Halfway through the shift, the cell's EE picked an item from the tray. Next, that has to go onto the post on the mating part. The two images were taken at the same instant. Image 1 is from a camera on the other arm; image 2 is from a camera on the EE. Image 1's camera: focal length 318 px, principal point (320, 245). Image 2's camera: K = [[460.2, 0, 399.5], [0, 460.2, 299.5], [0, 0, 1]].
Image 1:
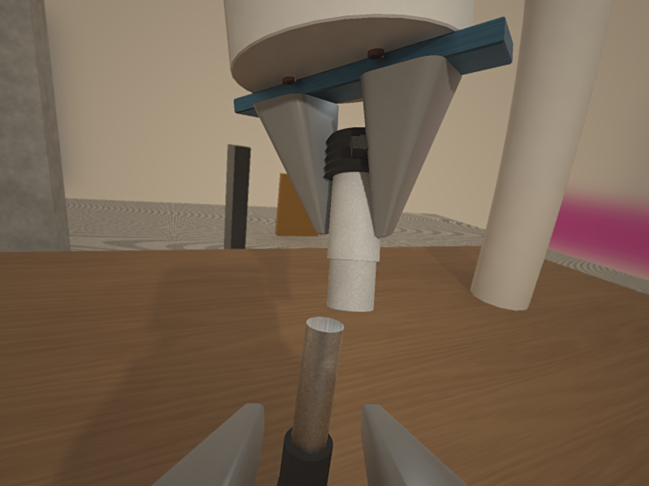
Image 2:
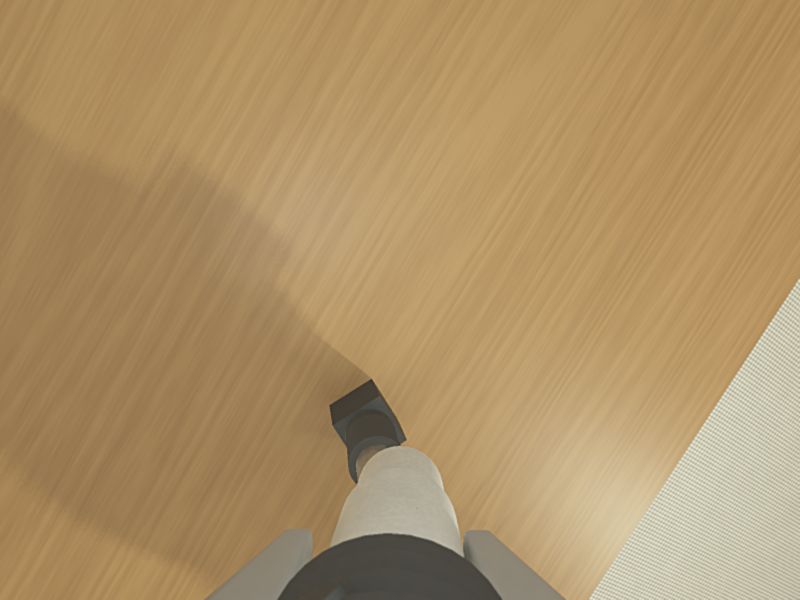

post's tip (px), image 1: (325, 324)
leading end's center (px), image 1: (350, 308)
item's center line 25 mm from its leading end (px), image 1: (353, 243)
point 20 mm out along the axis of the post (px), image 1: (333, 267)
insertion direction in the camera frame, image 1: [-0.13, 0.98, 0.14]
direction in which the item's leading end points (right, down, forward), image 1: [-0.07, 1.00, -0.05]
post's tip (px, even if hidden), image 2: (396, 551)
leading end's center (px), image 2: (400, 488)
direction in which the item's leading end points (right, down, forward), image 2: [0.02, 0.05, 1.00]
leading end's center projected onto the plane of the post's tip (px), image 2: (398, 482)
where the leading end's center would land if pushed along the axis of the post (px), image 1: (349, 314)
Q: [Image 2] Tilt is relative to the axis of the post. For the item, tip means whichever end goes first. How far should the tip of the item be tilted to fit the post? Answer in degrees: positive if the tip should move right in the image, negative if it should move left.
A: -7°
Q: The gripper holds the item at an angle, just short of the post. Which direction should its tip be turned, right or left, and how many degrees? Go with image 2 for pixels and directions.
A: Left, 7 degrees
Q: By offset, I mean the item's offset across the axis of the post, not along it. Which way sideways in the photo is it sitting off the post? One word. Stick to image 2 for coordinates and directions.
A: right
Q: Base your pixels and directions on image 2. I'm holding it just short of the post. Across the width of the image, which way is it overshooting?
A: To the right.
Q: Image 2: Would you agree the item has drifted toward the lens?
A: Yes
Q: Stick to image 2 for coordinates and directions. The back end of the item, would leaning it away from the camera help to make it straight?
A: Yes
